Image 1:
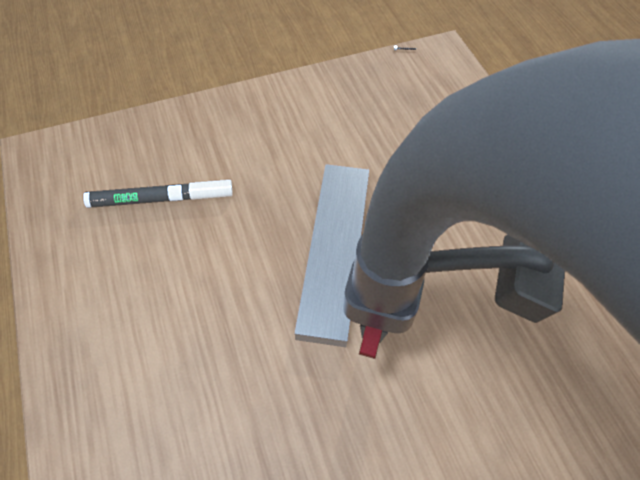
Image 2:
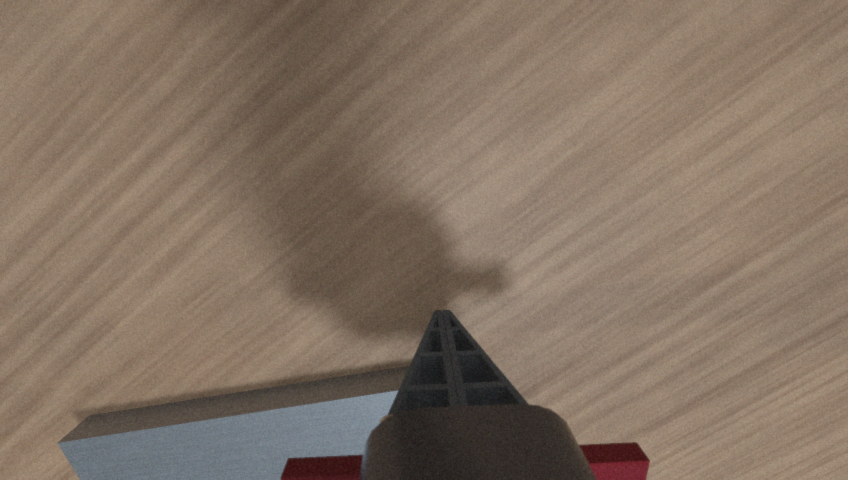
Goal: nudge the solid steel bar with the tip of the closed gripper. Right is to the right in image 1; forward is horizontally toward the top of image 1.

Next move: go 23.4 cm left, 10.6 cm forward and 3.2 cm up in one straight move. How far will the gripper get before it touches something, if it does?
About 1.2 cm
